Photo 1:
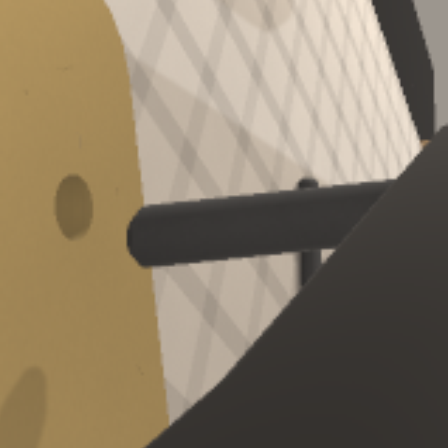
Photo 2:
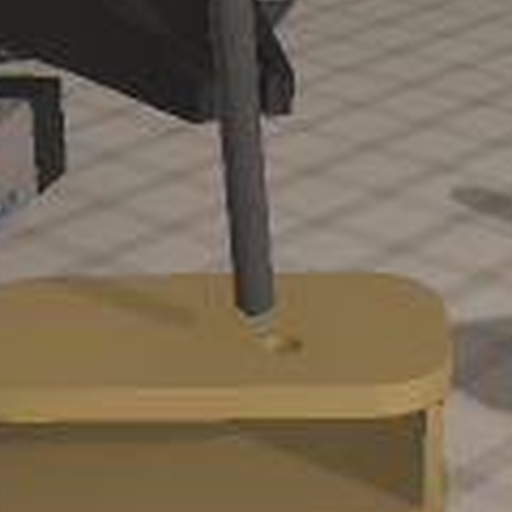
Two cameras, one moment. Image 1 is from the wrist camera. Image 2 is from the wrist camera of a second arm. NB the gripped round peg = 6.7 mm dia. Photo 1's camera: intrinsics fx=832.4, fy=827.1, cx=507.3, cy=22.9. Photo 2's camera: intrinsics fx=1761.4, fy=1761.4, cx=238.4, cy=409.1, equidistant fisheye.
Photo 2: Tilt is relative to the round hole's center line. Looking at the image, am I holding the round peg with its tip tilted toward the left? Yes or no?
No
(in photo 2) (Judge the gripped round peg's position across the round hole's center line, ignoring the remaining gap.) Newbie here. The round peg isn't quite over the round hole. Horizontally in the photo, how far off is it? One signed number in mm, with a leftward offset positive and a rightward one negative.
+4.2 mm
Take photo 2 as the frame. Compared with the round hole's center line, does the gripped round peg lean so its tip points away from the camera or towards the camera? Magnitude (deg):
away, 1°
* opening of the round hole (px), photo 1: (74, 207)
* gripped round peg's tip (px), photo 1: (136, 237)
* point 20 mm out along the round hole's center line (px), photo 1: (253, 179)
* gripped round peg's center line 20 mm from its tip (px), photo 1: (319, 218)
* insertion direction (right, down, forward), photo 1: [-0.99, 0.16, 0.04]
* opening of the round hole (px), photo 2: (281, 345)
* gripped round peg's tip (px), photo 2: (255, 309)
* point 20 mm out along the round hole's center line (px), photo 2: (279, 236)
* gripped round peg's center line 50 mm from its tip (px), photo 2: (232, 24)
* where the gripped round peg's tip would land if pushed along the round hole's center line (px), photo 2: (256, 344)
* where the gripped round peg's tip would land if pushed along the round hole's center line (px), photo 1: (77, 246)
